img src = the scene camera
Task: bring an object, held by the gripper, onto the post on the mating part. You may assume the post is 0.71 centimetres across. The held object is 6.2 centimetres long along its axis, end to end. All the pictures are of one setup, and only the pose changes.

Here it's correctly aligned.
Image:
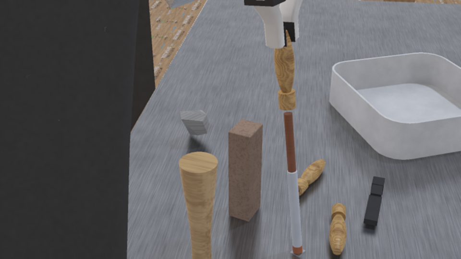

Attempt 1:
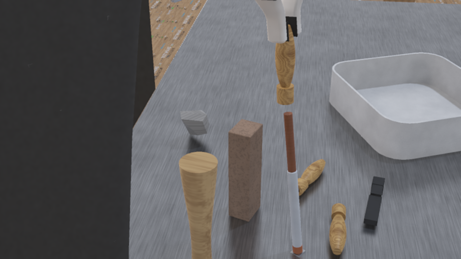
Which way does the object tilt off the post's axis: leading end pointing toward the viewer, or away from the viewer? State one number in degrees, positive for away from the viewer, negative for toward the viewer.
3

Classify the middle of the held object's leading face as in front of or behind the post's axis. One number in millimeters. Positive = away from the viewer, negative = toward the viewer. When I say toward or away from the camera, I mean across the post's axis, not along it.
1.6
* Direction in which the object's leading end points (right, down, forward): [0.05, 0.89, 0.46]

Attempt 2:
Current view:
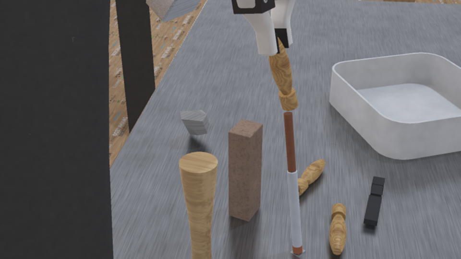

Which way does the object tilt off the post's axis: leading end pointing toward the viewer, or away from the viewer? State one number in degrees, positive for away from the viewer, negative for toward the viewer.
13

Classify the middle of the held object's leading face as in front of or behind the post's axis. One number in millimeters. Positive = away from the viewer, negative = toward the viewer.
5.1
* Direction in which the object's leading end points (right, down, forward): [0.26, 0.77, 0.58]

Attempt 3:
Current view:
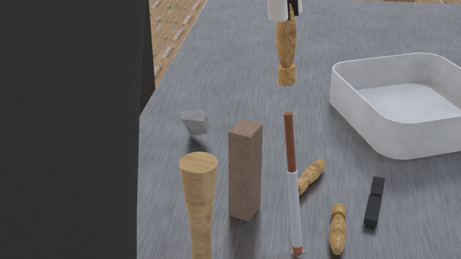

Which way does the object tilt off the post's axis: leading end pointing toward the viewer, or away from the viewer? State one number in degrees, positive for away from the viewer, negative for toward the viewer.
3

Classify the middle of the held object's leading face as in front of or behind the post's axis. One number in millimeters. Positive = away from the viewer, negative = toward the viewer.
2.5
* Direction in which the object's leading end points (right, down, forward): [0.05, 0.88, 0.47]

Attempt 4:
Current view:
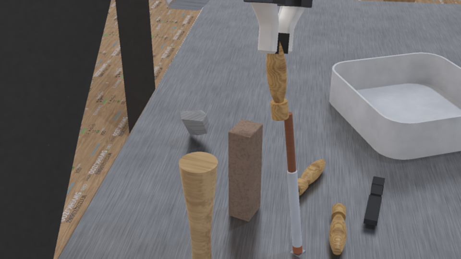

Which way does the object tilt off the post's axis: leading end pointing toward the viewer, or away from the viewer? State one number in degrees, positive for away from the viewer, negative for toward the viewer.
-1

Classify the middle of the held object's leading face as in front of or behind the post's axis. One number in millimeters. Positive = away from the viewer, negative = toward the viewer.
-9.9
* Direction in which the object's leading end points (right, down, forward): [0.11, 0.91, 0.39]

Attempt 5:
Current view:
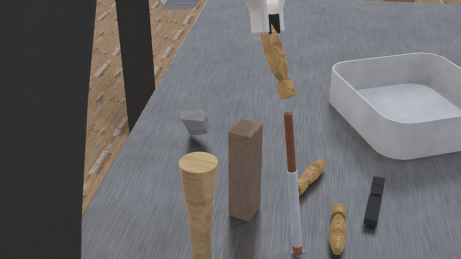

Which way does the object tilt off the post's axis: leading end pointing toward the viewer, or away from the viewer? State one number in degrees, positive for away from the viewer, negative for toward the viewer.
-24

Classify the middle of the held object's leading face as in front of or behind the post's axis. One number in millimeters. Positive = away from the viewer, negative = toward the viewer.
-0.5
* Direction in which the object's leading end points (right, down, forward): [0.30, 0.95, -0.01]
